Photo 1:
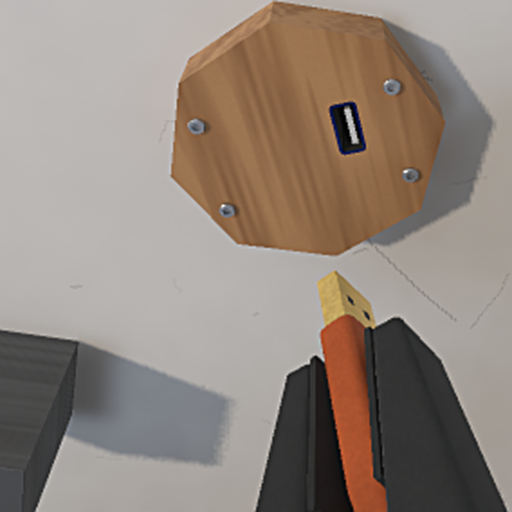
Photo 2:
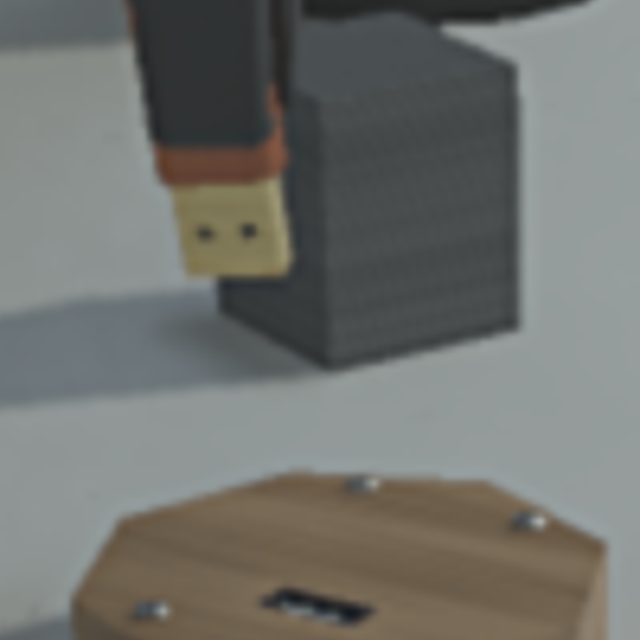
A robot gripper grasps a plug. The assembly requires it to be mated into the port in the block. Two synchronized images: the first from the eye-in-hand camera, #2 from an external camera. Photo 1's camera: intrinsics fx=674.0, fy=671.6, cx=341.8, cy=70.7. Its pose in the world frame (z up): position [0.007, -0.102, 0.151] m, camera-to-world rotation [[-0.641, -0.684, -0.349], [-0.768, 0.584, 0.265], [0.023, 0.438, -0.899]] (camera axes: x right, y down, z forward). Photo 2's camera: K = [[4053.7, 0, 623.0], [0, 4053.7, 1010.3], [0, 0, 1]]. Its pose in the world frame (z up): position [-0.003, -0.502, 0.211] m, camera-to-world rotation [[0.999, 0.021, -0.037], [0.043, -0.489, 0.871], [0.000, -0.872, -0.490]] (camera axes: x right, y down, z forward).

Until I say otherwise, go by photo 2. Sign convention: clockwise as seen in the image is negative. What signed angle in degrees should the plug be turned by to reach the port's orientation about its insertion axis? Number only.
-24
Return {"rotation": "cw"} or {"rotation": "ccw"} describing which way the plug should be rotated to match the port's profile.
{"rotation": "cw"}
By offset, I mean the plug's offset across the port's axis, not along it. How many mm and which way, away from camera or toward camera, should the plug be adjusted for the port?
11 mm toward the camera.
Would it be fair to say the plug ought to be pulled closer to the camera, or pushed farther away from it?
pulled
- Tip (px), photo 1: [343, 292]
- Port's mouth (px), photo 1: [347, 128]
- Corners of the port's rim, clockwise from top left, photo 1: [331, 108], [352, 104], [363, 148], [343, 152]
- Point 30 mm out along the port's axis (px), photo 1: [352, 207]
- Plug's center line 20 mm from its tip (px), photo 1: [364, 379]
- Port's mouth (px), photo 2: [317, 606]
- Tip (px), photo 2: [238, 268]
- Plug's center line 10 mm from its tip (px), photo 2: [224, 190]
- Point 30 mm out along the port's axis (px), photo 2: [307, 371]
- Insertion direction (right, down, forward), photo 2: [0.00, 0.87, 0.49]
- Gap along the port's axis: 39 mm
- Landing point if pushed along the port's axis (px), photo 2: [252, 572]
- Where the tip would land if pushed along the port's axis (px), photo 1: [339, 175]
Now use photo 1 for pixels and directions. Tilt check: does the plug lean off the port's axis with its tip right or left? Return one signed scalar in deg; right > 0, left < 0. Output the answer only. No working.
-8
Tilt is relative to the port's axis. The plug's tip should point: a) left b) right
b
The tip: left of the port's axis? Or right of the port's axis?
Left
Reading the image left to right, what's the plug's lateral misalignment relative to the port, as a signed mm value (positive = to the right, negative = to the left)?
-2 mm
